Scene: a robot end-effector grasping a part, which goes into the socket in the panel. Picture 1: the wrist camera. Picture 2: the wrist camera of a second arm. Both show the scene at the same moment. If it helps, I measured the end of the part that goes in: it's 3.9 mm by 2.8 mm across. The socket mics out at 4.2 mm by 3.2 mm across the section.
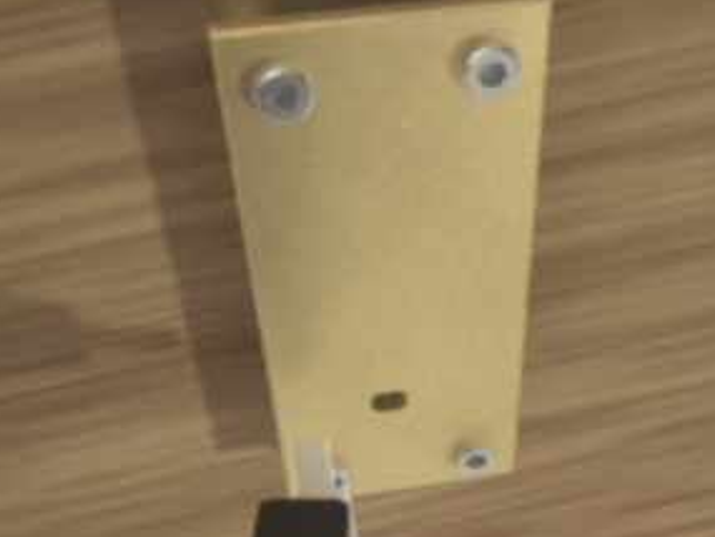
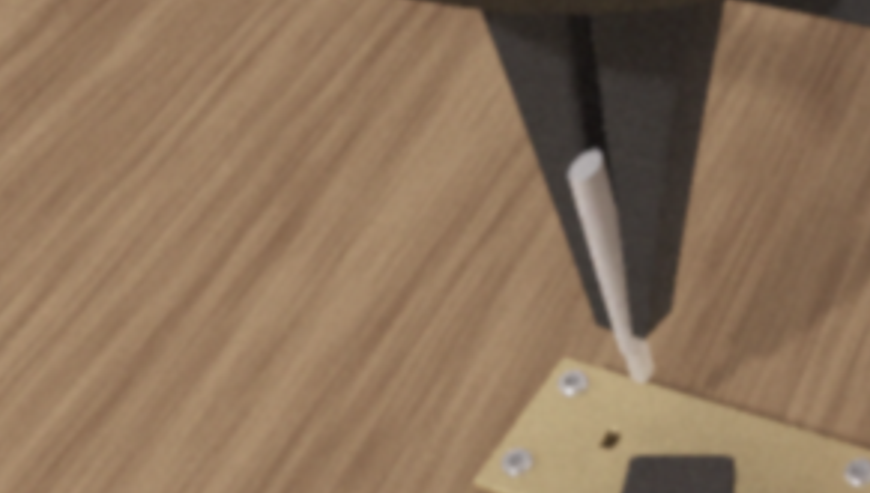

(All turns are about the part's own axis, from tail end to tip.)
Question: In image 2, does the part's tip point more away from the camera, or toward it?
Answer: away
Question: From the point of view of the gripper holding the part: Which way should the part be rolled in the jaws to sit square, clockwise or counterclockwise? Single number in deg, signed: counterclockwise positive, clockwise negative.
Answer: 0.0
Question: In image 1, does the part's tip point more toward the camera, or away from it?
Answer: away
